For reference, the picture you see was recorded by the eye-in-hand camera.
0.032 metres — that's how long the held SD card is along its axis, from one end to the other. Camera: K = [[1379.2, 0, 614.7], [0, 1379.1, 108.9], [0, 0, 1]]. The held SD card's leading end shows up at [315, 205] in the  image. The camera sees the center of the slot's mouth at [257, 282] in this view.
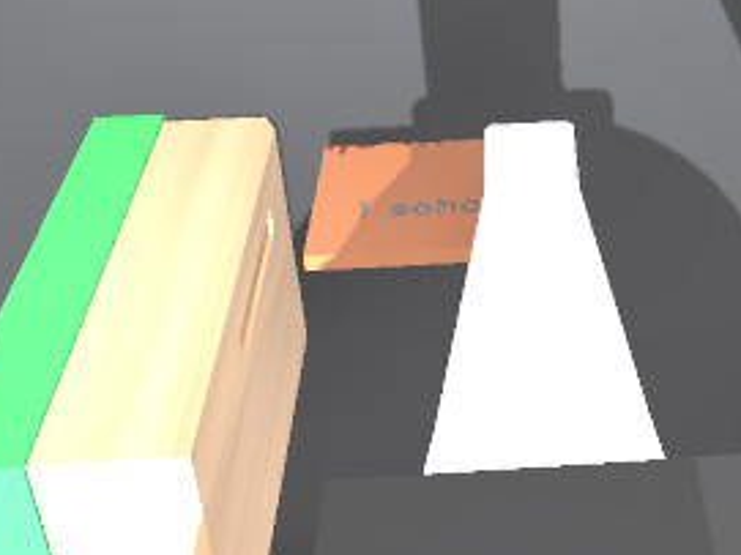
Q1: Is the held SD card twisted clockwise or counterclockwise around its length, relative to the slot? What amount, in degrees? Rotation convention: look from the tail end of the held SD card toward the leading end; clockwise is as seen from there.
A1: 0°
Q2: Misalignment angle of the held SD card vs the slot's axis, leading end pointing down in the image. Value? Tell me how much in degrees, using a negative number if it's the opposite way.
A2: 0
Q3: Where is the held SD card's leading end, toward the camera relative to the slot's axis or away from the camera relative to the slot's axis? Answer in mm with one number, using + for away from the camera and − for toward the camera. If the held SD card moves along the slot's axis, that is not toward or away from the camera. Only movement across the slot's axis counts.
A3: 1.5
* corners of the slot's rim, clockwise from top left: [269, 214], [272, 233], [243, 359], [239, 339]
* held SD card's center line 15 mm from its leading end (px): [438, 199]
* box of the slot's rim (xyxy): [239, 214, 272, 359]
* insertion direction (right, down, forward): [-1.00, 0.05, -0.07]
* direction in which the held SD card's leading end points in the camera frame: [-1.00, 0.05, -0.06]
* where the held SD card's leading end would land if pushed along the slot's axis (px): [257, 208]
